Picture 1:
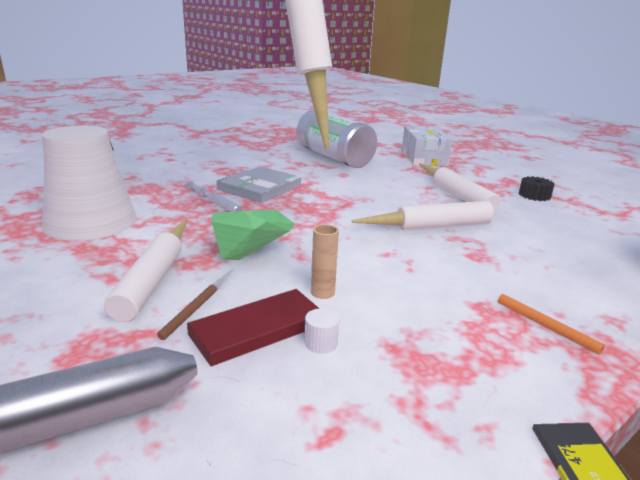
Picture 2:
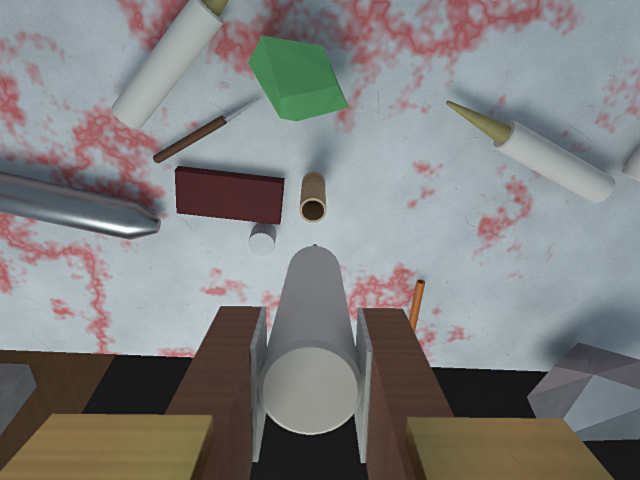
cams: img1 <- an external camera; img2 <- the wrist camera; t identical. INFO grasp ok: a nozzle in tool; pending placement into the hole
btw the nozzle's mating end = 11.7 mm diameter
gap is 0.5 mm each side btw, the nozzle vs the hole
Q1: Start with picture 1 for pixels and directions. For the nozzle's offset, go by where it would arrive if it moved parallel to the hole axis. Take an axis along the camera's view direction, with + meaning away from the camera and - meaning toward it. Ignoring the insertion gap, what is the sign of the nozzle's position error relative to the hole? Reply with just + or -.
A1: +
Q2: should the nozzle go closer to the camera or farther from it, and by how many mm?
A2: closer to the camera, 3.8 mm
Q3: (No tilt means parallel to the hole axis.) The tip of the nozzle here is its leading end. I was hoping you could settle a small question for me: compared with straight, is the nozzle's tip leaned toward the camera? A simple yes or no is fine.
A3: Yes
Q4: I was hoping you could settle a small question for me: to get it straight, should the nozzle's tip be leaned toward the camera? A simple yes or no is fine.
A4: No
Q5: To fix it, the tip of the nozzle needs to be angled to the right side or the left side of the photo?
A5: It needs to be angled to the left side.
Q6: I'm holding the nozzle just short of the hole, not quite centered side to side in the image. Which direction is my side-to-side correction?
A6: Rightward.
